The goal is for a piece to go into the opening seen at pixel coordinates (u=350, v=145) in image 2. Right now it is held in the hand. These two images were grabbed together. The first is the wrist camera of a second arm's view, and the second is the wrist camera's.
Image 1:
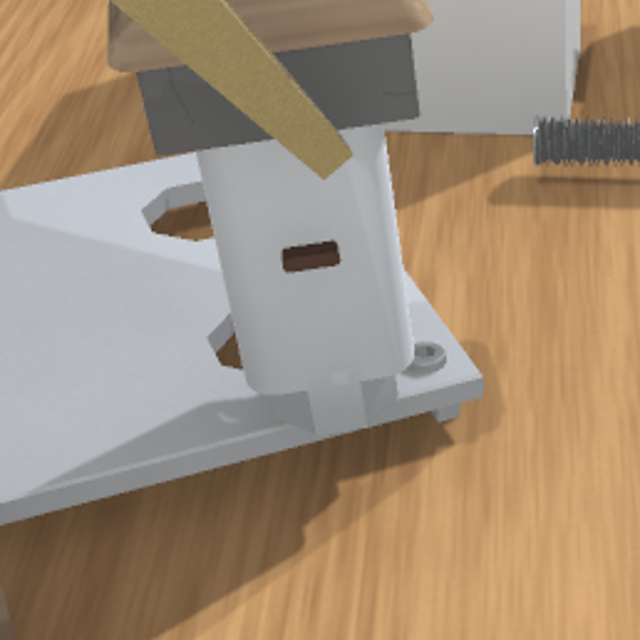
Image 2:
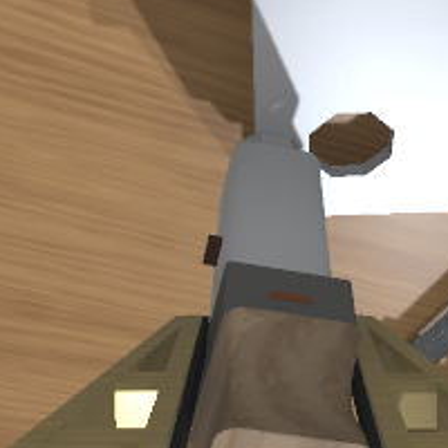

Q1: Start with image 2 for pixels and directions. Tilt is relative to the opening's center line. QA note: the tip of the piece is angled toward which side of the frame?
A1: Right

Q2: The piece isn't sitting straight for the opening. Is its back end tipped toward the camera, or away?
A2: Toward

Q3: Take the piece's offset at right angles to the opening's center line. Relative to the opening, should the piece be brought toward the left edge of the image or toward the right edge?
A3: It should be brought toward the right edge.

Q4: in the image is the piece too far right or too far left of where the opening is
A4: too far left

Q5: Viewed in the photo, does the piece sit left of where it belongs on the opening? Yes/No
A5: Yes
